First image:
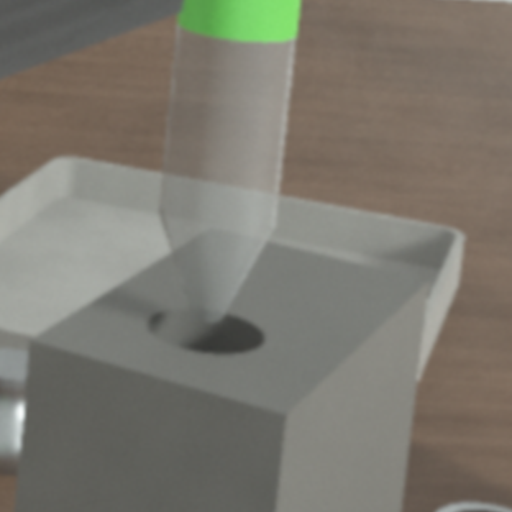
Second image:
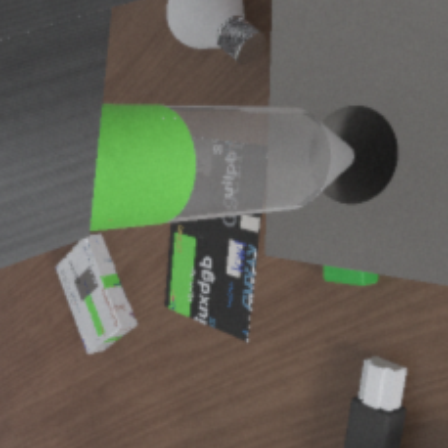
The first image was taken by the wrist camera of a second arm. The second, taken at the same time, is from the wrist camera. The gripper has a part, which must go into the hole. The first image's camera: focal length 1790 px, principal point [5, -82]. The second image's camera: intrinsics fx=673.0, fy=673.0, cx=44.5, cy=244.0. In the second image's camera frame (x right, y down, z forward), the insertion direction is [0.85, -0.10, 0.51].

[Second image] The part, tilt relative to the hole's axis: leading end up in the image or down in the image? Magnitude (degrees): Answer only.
0 deg
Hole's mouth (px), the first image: [205, 330]
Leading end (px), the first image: [206, 316]
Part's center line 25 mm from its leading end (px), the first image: [220, 180]
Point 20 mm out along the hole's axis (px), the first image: [216, 222]
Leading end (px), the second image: [342, 156]
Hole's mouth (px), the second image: [350, 155]
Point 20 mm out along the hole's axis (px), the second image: [288, 158]
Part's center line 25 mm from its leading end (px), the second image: [262, 159]
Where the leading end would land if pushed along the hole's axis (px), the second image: [350, 155]
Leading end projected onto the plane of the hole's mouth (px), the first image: [204, 330]
